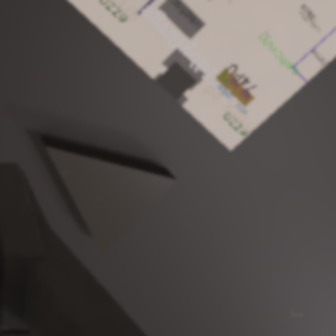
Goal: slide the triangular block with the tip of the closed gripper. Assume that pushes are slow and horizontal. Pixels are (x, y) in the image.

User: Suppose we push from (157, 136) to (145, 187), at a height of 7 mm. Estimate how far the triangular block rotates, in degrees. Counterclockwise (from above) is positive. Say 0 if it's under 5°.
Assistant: -31
